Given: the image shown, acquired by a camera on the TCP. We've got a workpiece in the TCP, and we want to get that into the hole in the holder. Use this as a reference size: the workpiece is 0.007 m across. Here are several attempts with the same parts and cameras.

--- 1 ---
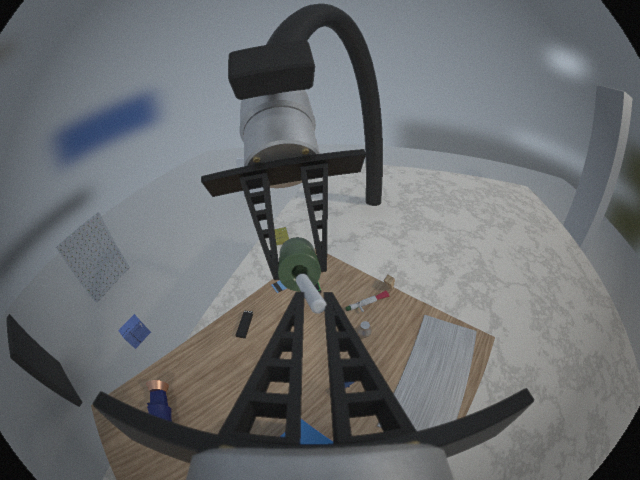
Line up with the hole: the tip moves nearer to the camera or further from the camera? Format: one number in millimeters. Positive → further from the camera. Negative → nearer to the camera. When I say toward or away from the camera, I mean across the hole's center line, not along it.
-2.1
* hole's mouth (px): (299, 273)

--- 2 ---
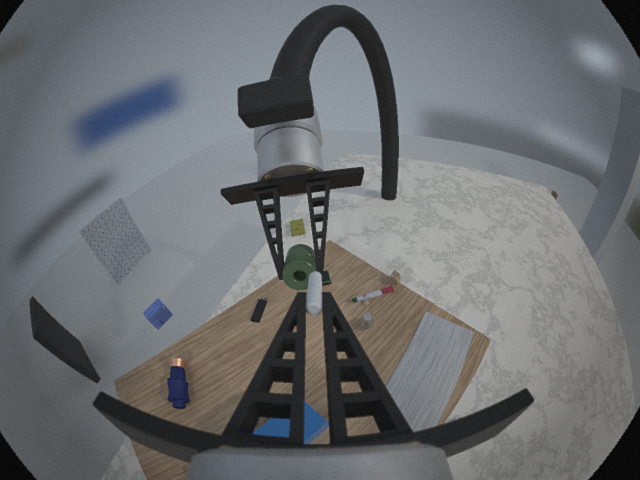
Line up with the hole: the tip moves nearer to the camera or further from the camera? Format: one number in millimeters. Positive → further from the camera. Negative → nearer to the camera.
+17.6
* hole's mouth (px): (299, 276)
